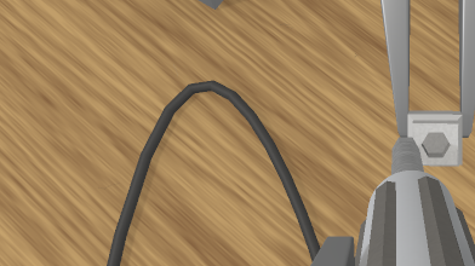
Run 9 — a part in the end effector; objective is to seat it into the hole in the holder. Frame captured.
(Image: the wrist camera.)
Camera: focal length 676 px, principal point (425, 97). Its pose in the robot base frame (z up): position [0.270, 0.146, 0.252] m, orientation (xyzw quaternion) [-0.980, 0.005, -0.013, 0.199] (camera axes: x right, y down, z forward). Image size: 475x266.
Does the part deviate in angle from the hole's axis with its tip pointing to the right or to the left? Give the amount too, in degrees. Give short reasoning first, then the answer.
Tip at (405, 148)
50 mm back along its center line: (409, 192)
If it were straight, that would be at (398, 184)
The difference has a component of 10.7 px to the right
At about 5.21 px/mm, that's 10.7 / 5.21 = 2.1 mm
Its tail end leans asin(2.1 / 50) = 2° that way, so its tip points to the left
=> left, 2°
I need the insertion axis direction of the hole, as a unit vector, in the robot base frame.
[0.02, 0.45, -0.89]
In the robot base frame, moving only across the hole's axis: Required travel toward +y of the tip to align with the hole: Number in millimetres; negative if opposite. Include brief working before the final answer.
Move to the right ≈ 8.1 mm, along [1.00, -0.01, 0.02]
Move toward the bottom of the picture ≈ -0.2 mm, along [0.00, -0.89, -0.45]
y: 8.1 × -0.01 + -0.2 × -0.89 = 0.1 mm
=> 0.1
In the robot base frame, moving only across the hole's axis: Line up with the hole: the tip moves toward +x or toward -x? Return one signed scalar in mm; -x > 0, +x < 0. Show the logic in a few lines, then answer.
Move to the right ≈ 8.1 mm, along [1.00, -0.01, 0.02]
Move toward the bottom of the picture ≈ -0.2 mm, along [0.00, -0.89, -0.45]
x: 8.1 × 1.0 + -0.2 × 0.0 = 8.1 mm
=> -8.1
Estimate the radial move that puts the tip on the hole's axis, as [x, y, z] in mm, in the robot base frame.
[8.1, 0.1, 0.3]
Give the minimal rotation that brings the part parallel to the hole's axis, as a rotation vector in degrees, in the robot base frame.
[-2, -2, -1]
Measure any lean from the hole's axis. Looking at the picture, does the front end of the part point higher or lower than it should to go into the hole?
higher
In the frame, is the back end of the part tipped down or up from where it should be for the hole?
down
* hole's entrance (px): (435, 145)
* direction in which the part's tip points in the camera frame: [-0.04, -0.10, 0.99]
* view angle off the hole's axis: 8°
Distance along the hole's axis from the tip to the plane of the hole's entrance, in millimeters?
Unclear from nearly end-on: about 0 to 20 mm. A side view would settle it.
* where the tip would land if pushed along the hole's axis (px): (406, 145)
